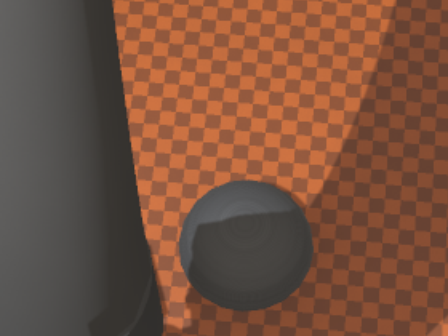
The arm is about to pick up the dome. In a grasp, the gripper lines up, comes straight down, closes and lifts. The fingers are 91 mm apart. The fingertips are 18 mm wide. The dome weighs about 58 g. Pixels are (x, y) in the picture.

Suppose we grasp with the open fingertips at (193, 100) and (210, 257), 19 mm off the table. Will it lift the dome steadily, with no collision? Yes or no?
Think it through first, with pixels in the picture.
Way in: a finger hits the dome at (226, 248).
Answer: No
